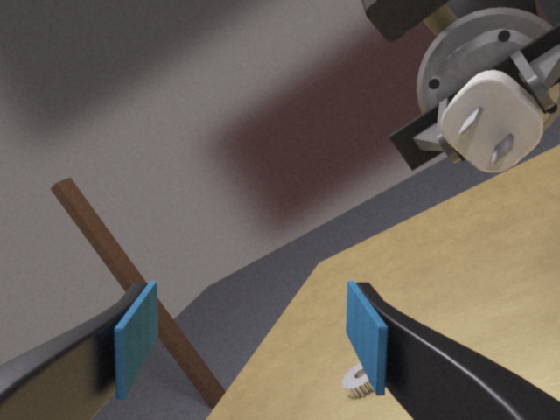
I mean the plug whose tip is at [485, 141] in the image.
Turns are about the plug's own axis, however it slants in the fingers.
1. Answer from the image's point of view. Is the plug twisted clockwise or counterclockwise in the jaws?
counterclockwise
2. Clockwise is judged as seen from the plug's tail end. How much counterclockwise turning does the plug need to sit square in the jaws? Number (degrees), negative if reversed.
+14
